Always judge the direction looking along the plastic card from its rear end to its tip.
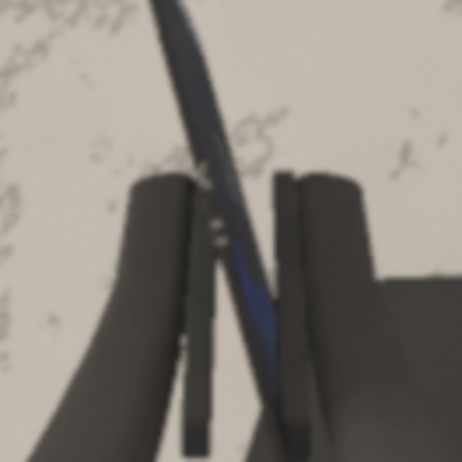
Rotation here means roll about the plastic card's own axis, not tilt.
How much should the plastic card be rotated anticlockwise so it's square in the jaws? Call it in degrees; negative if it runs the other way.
-16
